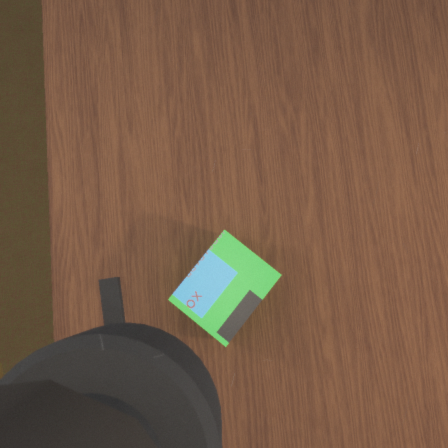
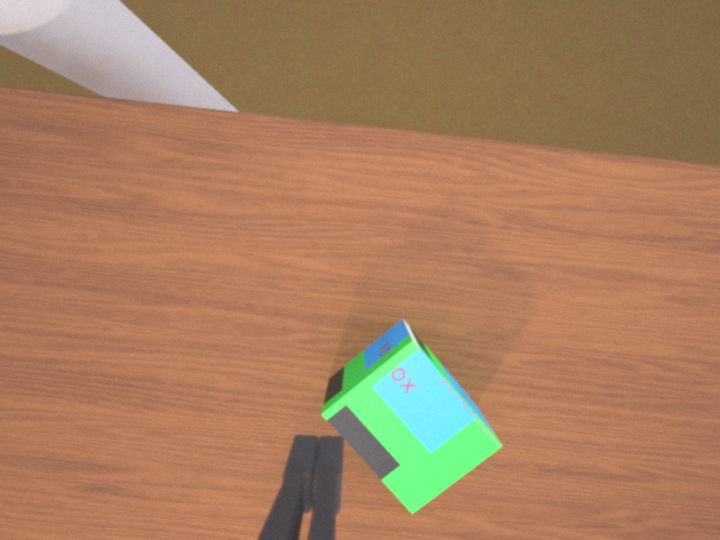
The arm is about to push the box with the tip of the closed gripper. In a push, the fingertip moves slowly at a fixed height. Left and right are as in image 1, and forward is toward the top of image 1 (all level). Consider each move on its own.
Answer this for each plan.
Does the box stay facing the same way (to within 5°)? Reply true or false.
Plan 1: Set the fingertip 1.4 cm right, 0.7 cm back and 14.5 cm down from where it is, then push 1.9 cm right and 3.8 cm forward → true
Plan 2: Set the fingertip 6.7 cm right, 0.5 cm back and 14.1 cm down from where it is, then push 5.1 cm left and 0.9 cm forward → false
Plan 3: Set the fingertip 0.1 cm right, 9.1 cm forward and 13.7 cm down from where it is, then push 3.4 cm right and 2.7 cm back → true
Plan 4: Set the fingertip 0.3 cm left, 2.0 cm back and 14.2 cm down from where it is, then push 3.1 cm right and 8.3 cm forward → false
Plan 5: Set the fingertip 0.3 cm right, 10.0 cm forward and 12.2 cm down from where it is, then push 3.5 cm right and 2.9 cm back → false
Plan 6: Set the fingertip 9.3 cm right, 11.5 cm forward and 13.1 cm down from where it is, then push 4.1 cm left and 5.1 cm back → true
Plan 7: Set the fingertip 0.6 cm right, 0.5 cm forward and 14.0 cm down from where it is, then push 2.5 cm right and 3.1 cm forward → true
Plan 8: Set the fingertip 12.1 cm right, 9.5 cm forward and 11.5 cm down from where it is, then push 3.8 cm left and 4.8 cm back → false
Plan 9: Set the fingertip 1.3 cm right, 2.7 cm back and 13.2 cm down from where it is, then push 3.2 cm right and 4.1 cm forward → false
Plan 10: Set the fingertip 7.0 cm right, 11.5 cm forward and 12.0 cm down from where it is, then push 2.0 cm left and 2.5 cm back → false
